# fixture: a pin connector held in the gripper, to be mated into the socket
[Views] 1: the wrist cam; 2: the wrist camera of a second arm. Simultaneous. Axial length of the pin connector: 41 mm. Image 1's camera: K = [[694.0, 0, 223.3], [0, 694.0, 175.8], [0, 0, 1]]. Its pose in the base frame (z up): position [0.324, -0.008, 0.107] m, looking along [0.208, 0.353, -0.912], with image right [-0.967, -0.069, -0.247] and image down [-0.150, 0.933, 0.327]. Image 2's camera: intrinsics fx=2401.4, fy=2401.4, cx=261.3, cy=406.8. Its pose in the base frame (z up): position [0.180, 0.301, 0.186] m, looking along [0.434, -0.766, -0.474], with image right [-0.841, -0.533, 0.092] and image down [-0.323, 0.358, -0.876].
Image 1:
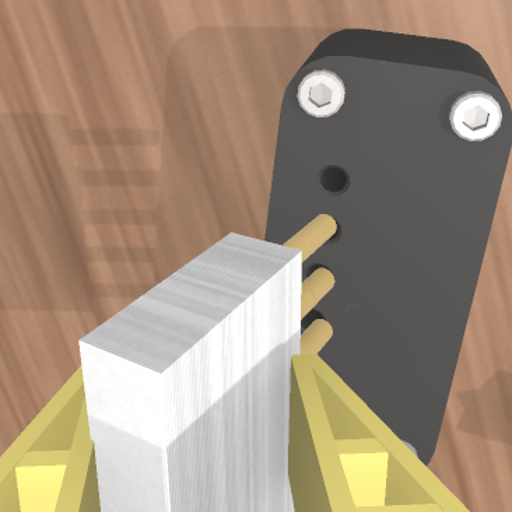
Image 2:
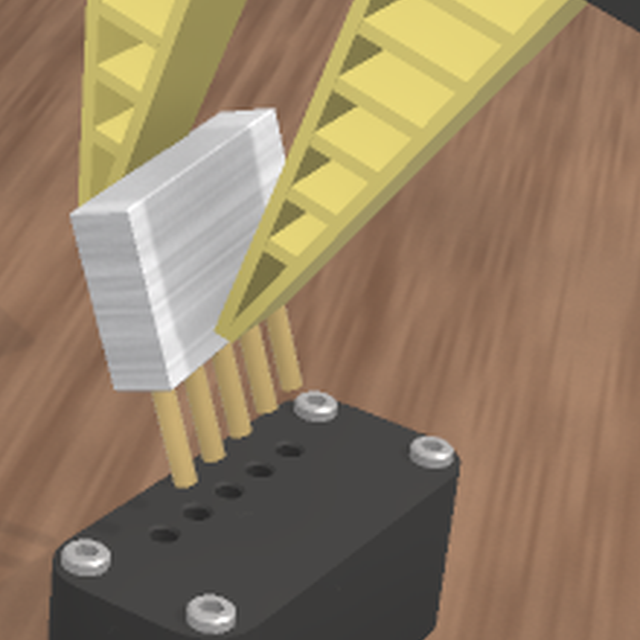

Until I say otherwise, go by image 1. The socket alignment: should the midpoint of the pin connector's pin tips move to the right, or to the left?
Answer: left
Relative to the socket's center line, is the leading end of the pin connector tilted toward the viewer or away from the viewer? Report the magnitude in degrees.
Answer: 5° toward
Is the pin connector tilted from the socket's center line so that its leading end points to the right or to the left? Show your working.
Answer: Leading end at (322, 329)
30 mm back along its center line: (199, 467)
If it were straight, that would be at (287, 487)
The difference has a component of 91.3 px to the left
At about 9.81 px/mm, that's 91.3 / 9.81 = 9.3 mm
Its back end leans asin(9.3 / 30) = 18° that way, so its leading end points to the right
So: right
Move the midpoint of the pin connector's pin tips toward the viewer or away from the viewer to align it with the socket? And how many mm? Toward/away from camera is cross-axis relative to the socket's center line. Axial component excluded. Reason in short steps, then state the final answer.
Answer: Image 1: leading end at (322, 329), socket at (318, 277)
Image 2: leading end at (240, 432), socket at (228, 489)
Let g be the gap along the axis, d the offset away from image 1's camera, and s the offset to the right in image 1
s ≈ 2.4 mm
In image 1 it looks 6.7 mm out along the axis: 0.47 g + 0.88 d - 0.02 s = 6.7
In image 2 it looks 8.1 mm out along the axis: 0.86 g - 0.41 d - 0.29 s = 8.1
Solving: g = 11.1 mm, d = 1.8 mm
So: 1.8 mm toward
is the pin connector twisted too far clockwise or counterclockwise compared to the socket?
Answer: counterclockwise
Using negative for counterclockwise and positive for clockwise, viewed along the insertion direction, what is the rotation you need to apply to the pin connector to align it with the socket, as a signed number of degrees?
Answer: +6°
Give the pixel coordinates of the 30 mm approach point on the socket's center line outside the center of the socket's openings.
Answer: (285, 398)
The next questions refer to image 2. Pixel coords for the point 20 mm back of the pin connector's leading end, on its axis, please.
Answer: (209, 301)
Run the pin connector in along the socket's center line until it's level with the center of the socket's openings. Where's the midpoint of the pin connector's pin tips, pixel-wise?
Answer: (234, 500)
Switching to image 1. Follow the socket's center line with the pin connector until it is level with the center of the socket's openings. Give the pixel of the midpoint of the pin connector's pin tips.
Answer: (330, 291)
